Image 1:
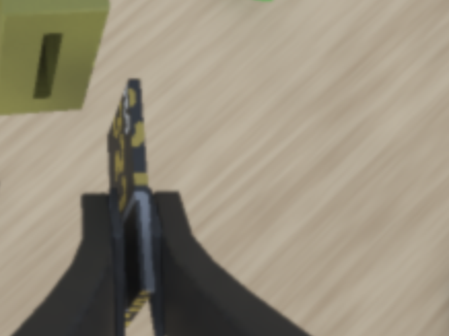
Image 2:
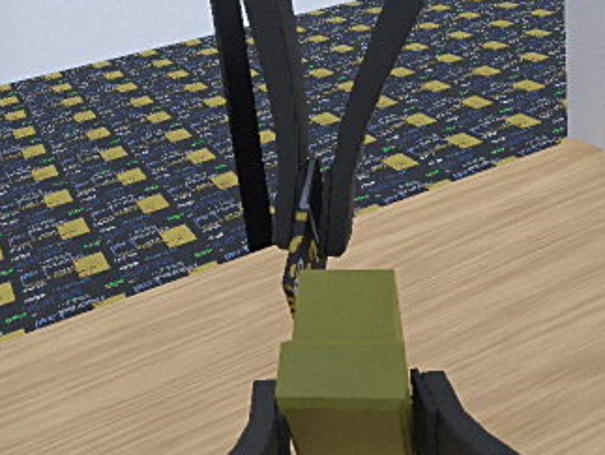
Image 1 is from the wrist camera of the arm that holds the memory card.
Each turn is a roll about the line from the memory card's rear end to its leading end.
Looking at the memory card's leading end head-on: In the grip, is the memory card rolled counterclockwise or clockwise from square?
counterclockwise
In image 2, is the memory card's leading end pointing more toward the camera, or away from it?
toward
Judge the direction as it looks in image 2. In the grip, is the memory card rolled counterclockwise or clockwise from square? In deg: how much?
counterclockwise, 8 deg
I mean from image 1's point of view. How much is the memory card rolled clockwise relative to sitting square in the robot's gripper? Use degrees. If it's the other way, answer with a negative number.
8
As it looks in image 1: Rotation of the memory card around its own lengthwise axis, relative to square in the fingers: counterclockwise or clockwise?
clockwise
